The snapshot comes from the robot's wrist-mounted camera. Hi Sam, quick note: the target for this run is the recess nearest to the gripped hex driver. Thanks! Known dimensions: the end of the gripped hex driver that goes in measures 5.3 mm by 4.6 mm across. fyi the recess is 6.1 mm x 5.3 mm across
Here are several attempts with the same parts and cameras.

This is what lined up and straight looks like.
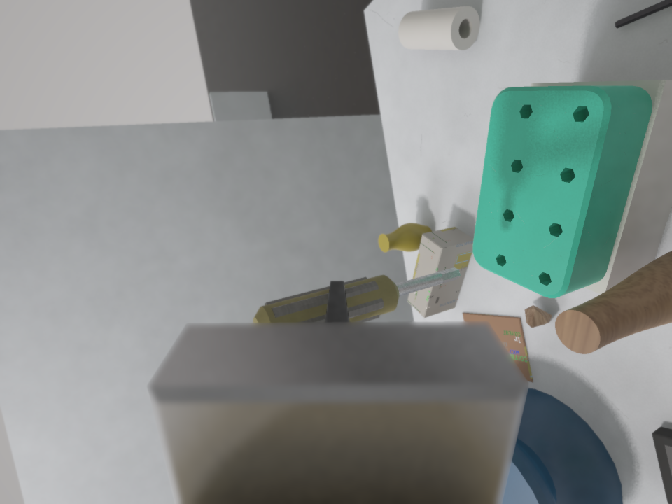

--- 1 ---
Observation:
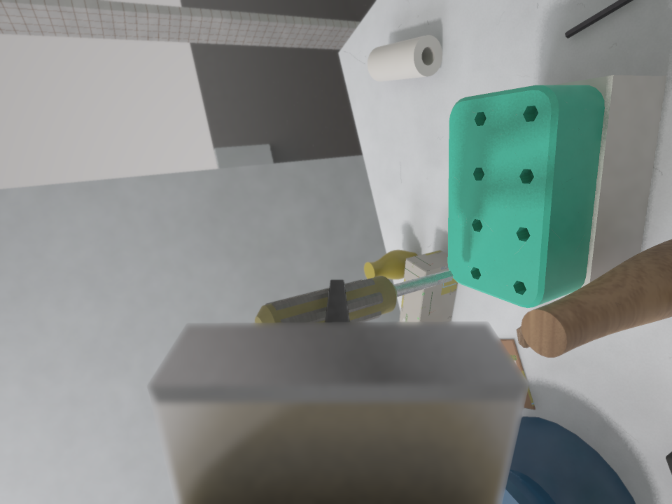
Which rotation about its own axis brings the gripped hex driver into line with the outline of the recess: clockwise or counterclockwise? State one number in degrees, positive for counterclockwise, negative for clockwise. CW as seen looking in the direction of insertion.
-11.7
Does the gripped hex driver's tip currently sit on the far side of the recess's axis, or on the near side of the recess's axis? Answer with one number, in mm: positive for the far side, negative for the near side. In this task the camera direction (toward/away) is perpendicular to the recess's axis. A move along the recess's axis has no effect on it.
+4.8
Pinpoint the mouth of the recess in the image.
(475, 273)
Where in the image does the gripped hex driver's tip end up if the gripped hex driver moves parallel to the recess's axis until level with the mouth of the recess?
(466, 270)

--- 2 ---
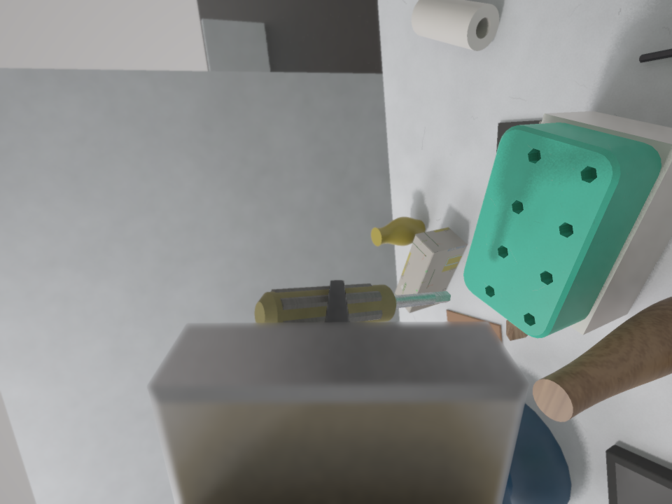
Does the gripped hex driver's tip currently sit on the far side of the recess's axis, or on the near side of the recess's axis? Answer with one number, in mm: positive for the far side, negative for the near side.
+0.6
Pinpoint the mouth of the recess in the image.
(489, 291)
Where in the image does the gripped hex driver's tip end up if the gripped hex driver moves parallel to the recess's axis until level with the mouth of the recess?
(486, 284)

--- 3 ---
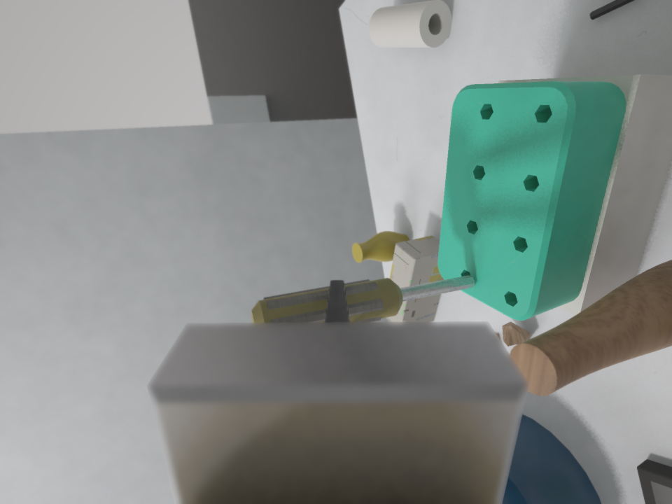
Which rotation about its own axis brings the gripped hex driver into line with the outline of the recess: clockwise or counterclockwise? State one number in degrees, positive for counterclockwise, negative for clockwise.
-8.1
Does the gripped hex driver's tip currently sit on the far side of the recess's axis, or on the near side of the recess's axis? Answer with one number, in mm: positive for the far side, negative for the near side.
-2.6
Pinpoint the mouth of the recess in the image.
(466, 276)
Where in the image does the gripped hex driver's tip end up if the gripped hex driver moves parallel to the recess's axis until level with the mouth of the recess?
(472, 280)

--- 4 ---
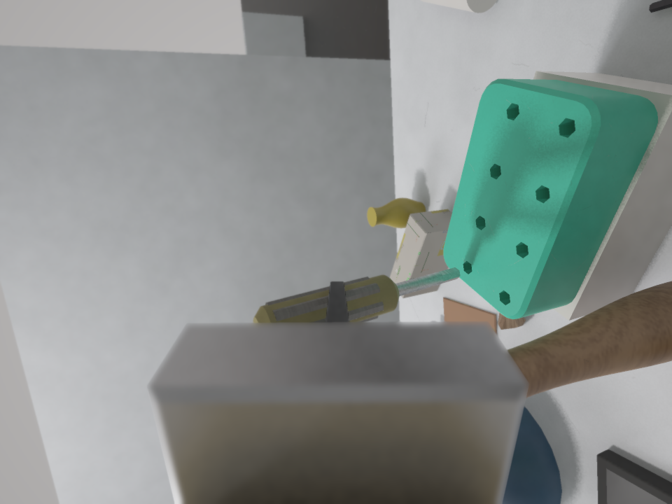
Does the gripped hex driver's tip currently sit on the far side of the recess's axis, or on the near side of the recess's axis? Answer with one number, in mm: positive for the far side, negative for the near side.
+1.7
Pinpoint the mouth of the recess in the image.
(467, 267)
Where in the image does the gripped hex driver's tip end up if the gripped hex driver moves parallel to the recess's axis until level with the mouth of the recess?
(465, 271)
